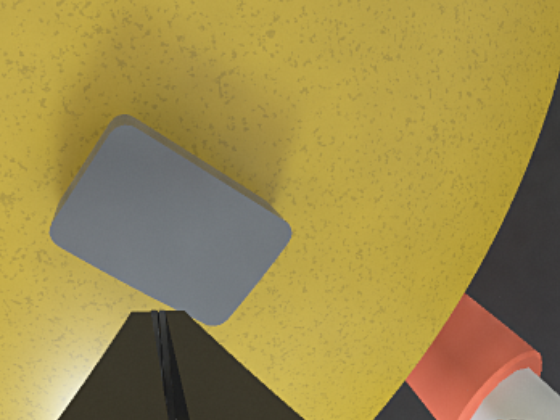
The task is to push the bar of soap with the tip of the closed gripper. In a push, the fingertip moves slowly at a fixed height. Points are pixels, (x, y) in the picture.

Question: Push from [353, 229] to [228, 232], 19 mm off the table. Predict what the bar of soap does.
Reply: It slides along with almost no turn.
